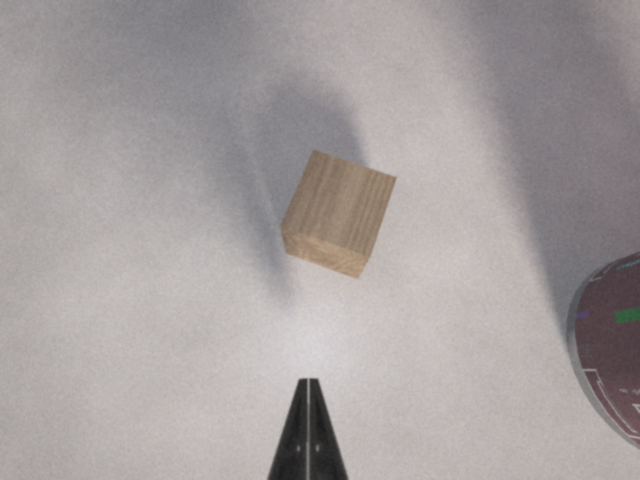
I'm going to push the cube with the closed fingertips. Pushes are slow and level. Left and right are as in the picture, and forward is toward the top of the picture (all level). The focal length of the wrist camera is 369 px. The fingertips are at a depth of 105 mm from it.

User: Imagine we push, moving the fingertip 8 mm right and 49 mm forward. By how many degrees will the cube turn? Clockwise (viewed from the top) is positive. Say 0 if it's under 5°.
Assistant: 0
